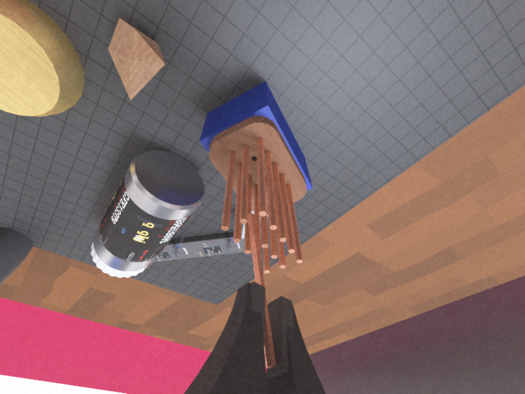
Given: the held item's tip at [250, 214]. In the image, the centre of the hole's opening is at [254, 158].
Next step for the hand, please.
Swing the held item's back end 7 degrees left and 7 degrees to the near side, pivoting on its tip. Turn it 22 degrees clockwise, as seen from its back end. Shift the held item 1.9 mm right and 0.9 mm to the near side. Then push it straight in.
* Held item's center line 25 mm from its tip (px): [257, 264]
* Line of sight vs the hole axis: 35 degrees
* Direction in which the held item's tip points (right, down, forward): [-0.13, -0.75, 0.65]
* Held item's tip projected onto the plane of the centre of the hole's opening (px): [250, 160]
